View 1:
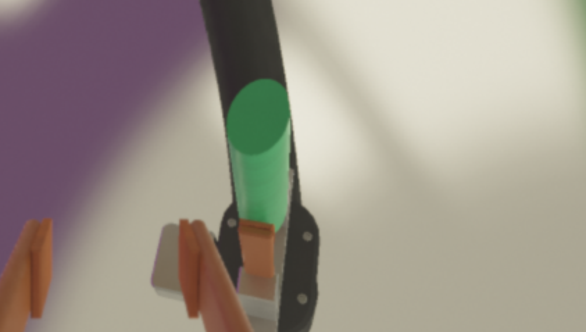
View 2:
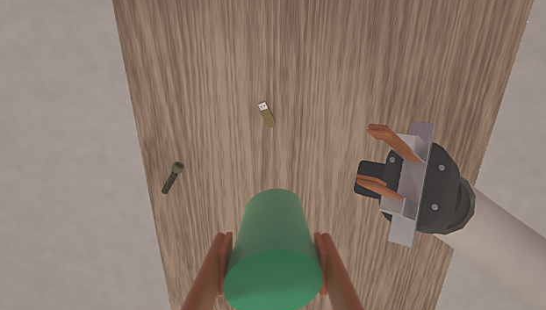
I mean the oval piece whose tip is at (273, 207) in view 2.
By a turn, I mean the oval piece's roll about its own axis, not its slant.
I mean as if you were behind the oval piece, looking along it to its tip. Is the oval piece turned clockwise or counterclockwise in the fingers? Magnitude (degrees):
Counterclockwise, 10 degrees
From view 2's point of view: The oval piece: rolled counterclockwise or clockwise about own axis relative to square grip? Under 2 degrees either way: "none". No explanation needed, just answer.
Counterclockwise
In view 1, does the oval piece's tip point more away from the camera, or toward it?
Toward
